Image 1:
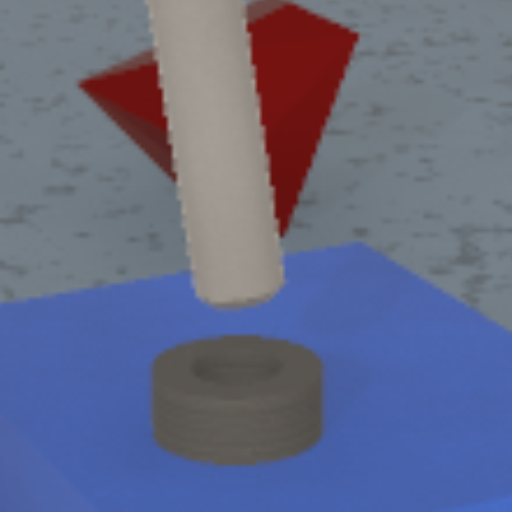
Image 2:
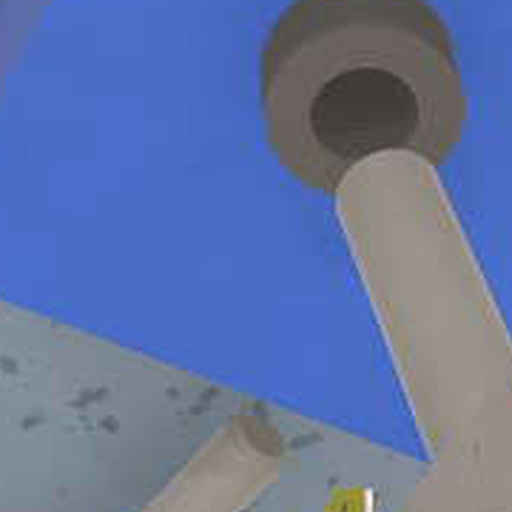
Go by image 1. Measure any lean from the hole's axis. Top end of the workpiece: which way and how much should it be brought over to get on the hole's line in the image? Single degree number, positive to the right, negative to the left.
8°
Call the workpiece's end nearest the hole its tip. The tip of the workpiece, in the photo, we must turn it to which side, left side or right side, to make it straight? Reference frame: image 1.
left
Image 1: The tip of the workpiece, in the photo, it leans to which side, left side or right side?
right
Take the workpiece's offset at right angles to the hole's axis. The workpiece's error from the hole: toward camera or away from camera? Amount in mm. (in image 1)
Away from camera, 3.8 mm.
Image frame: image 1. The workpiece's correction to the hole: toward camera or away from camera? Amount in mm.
Toward camera, 3.8 mm.
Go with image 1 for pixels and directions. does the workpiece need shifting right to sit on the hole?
no
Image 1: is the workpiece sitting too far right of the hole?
yes
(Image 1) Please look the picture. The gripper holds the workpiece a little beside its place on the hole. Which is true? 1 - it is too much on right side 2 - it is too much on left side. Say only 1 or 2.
1
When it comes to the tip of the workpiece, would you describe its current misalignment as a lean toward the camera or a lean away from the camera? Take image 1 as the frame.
Toward
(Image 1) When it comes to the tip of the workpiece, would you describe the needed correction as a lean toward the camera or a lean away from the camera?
Away
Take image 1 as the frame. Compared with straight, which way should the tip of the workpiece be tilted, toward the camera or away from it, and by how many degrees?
Away from the camera, 3°
